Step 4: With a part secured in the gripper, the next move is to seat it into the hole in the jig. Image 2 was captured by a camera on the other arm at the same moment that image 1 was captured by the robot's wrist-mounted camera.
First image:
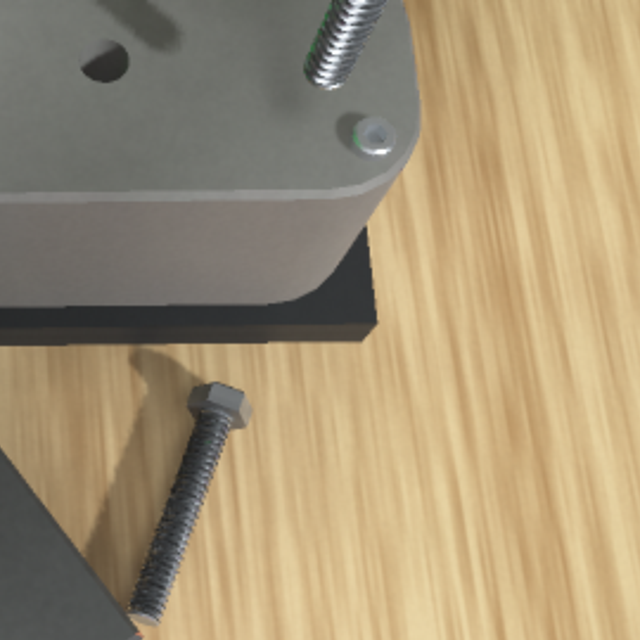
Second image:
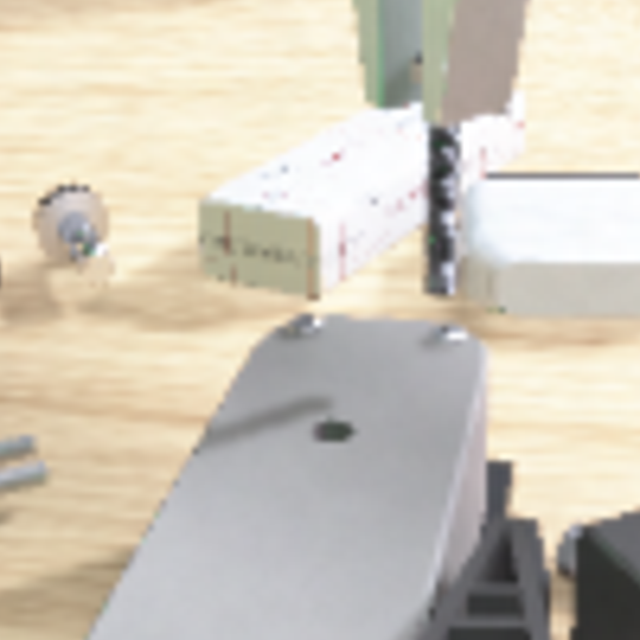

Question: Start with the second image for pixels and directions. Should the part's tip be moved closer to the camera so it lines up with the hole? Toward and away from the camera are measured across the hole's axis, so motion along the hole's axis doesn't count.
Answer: yes
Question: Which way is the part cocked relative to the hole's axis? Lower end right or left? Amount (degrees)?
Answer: 0.0°
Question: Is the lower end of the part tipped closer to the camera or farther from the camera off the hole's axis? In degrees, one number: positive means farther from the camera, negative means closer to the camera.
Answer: 0.0
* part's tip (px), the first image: (325,71)
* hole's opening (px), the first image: (104,60)
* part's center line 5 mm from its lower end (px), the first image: (347,25)
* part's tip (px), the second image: (440,291)
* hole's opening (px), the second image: (331,431)
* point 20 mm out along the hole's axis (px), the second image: (327,257)
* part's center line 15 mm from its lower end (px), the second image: (442,165)
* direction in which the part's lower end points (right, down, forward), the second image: [-0.01, 0.91, 0.42]
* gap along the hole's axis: 10 mm
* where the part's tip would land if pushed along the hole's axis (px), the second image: (440,366)
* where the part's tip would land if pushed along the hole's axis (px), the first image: (290,143)
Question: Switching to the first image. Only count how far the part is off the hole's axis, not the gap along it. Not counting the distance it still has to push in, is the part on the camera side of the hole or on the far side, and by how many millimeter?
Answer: On the camera side, 3 mm.
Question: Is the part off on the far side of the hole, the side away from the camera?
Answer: No
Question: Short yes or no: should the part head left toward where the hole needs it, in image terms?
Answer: Yes
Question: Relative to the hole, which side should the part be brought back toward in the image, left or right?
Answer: Left
